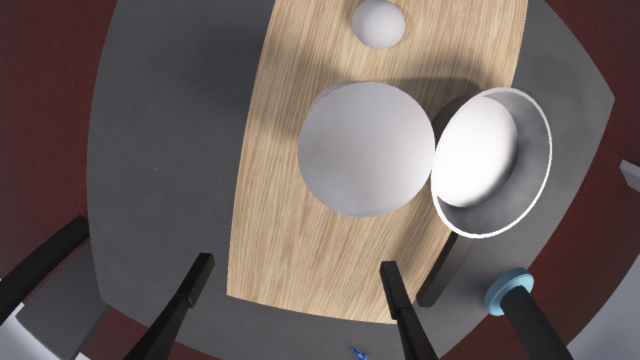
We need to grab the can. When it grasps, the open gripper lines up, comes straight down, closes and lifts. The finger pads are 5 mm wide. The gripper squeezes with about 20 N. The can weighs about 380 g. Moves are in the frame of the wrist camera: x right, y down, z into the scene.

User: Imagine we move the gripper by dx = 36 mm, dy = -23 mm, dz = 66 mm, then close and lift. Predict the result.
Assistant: The fingers miss it, and close on air.
